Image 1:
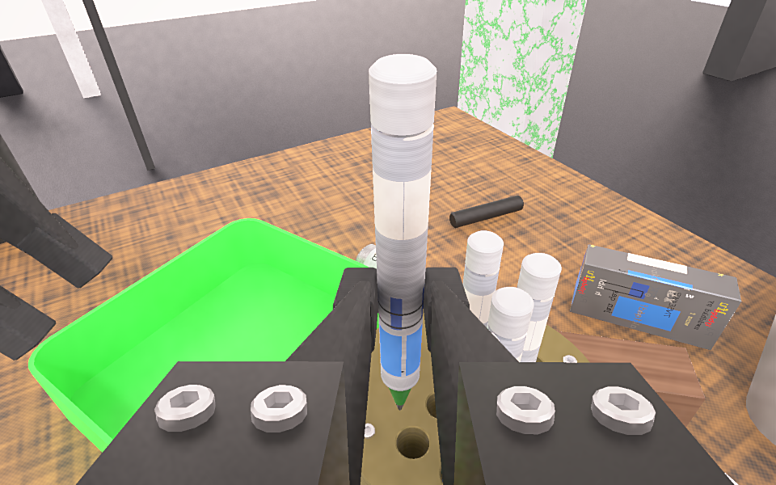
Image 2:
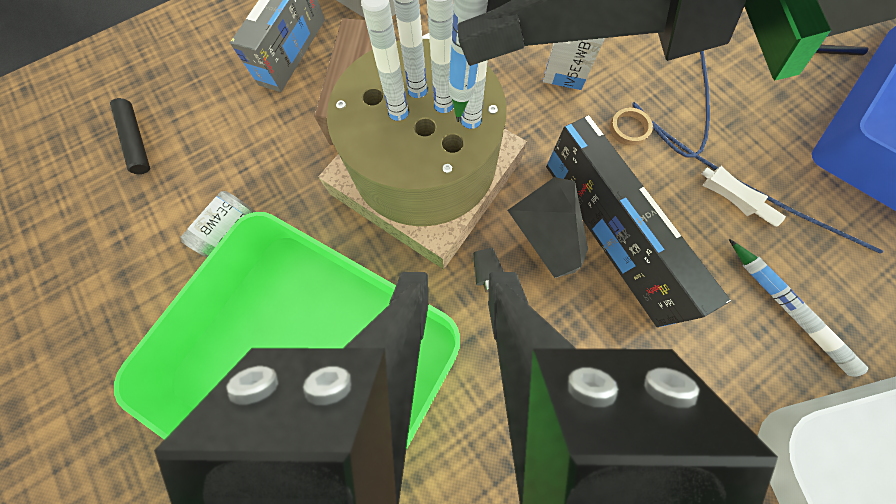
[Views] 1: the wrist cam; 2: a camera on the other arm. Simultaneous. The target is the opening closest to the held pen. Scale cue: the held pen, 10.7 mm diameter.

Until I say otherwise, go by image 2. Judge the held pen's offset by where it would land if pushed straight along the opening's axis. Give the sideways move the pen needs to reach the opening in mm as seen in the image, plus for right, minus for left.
-3 mm
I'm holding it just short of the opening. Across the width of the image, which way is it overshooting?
To the right.
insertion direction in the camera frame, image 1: [0.02, 0.79, 0.61]
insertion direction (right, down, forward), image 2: [0.01, 0.31, 0.95]
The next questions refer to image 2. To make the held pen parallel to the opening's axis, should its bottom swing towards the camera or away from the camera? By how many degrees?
away, 1°
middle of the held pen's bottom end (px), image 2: (458,121)
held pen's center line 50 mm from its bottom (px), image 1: (400,297)
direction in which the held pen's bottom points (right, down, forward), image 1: [0.01, 0.75, 0.66]
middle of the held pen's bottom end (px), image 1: (399,408)
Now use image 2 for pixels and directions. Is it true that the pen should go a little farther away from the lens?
Yes
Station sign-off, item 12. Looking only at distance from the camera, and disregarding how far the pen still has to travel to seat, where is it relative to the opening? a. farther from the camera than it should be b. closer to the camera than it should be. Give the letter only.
b
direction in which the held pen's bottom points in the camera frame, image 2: [-0.04, 0.32, 0.95]
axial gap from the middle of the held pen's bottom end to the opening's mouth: 23 mm
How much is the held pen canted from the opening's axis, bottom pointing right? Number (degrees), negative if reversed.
-3
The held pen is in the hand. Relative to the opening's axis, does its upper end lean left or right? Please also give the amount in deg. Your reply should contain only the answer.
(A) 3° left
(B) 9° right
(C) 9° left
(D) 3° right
D
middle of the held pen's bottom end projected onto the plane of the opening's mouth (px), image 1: (400,448)
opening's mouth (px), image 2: (452,142)
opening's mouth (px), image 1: (412,442)
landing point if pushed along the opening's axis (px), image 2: (457,149)
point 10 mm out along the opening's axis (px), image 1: (413,425)
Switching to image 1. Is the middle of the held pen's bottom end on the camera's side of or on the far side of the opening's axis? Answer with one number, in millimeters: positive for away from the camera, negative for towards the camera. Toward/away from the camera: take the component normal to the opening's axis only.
-2
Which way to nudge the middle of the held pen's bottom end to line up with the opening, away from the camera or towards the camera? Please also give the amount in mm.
away, 2 mm
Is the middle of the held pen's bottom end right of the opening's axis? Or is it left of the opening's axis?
left
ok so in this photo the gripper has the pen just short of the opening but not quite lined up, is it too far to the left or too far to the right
too far to the left
